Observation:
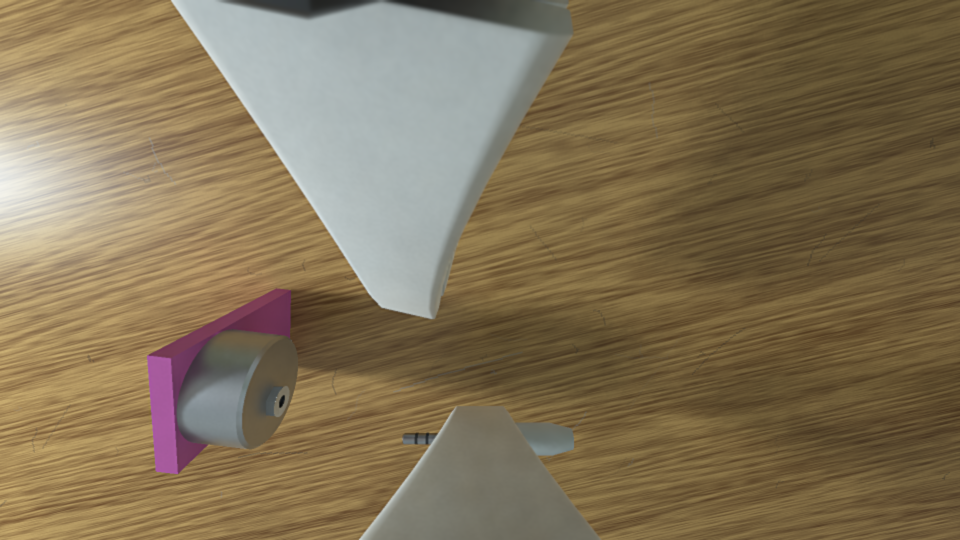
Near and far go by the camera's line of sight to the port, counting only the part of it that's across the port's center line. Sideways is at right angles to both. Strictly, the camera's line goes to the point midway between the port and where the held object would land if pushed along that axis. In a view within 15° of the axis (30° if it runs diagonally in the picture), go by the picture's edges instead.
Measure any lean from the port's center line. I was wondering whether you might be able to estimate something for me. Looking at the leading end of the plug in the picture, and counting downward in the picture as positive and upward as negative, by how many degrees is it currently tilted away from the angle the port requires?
+6°

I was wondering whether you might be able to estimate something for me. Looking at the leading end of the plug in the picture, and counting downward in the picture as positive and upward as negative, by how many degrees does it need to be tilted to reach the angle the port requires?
-6°

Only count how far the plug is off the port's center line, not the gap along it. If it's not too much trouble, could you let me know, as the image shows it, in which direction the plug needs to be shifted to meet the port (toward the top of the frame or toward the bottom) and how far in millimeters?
Toward the top of the frame, 6.8 mm

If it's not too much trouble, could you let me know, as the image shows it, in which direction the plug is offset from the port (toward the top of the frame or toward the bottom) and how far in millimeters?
Toward the bottom of the frame, 6.8 mm

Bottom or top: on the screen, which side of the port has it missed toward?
bottom

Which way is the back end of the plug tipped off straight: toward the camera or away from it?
The back end is tipped toward the camera.

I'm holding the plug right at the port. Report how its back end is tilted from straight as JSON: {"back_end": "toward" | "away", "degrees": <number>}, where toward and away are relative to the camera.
{"back_end": "toward", "degrees": 5}

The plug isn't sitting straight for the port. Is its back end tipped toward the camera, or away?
Toward
